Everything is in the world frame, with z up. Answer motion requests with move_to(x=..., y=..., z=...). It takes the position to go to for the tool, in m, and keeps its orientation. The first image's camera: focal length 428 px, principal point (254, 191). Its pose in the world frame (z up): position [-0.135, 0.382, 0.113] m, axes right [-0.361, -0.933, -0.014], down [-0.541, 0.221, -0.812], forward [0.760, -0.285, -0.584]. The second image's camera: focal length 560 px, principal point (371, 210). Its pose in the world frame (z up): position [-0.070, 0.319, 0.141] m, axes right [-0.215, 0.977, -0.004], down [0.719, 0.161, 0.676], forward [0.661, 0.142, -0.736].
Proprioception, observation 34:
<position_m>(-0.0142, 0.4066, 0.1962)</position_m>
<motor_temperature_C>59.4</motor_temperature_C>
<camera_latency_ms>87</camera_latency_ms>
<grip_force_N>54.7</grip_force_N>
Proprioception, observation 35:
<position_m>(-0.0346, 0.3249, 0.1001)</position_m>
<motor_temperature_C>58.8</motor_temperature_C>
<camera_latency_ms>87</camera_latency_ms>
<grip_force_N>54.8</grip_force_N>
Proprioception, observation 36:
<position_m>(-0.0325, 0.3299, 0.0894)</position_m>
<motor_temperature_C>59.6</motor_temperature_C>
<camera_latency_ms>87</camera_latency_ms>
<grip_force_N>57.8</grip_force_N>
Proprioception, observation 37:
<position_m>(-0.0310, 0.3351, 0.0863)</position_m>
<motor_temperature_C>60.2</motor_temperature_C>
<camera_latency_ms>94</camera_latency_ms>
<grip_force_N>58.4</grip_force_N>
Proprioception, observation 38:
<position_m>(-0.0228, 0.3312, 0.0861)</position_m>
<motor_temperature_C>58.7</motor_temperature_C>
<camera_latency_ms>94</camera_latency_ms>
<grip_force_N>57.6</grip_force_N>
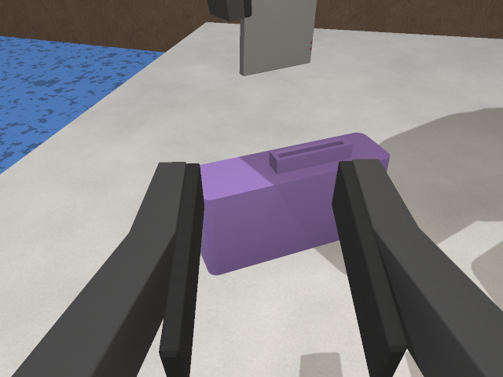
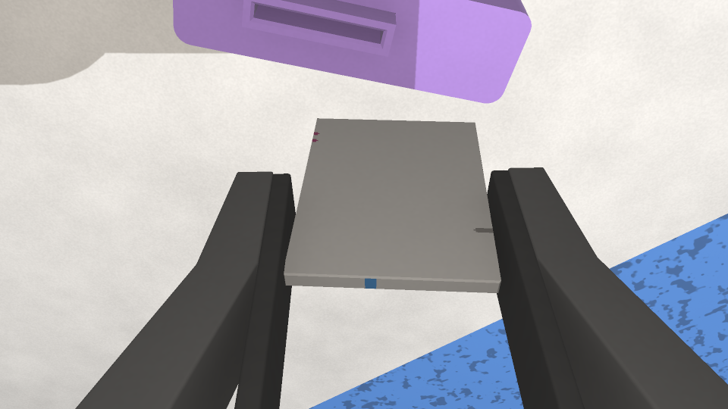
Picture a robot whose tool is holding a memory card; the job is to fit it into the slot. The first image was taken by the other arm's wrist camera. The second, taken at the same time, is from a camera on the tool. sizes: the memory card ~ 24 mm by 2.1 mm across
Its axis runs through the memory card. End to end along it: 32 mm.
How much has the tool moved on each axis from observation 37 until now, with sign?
(0.0082, -0.0039, -0.0002)
